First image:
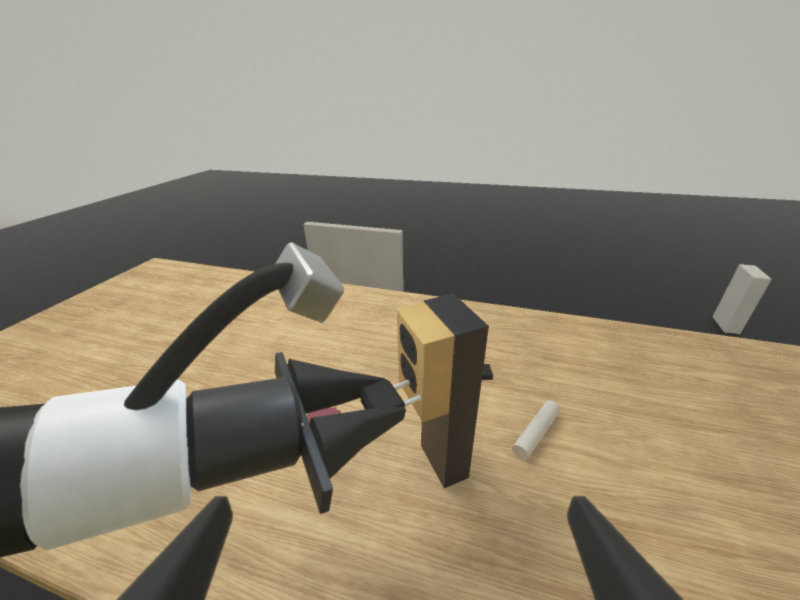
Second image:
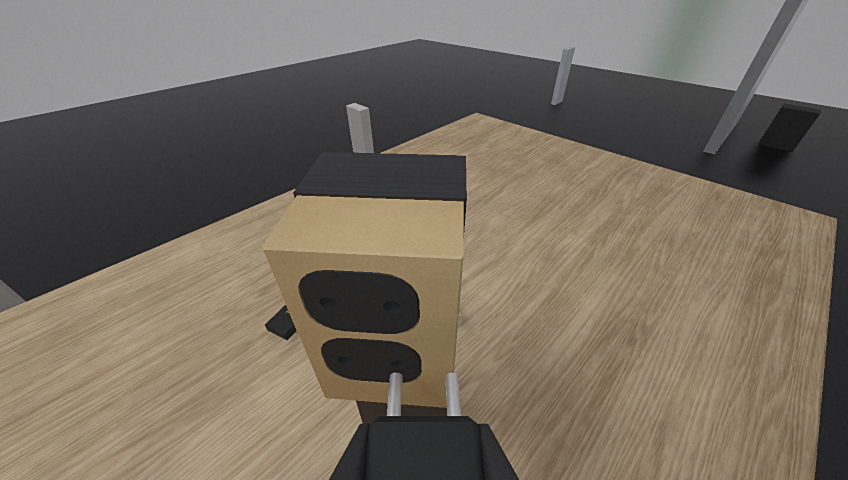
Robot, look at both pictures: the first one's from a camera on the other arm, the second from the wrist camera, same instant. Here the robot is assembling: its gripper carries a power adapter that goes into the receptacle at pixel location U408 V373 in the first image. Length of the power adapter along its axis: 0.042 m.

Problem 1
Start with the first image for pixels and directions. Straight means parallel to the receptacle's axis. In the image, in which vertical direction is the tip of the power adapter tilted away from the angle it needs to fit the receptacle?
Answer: Up
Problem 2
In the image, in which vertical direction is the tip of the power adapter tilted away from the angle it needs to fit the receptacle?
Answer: Up
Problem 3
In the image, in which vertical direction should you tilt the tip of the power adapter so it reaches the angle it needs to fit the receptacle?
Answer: Down
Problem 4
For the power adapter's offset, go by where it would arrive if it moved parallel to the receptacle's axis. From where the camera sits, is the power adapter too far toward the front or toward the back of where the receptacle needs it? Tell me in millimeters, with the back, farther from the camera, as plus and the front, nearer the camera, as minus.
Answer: -11.8 mm
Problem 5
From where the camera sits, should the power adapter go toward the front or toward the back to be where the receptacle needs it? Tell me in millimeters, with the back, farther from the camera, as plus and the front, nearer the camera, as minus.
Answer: +11.8 mm
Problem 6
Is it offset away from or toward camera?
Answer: Toward
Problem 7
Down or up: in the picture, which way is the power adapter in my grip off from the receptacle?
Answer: down
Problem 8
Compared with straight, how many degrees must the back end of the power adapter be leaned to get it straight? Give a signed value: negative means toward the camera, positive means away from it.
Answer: +3°
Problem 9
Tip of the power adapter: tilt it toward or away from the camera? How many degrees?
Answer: Toward, 3°
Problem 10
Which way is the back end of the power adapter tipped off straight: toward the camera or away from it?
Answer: The back end is tipped toward the camera.
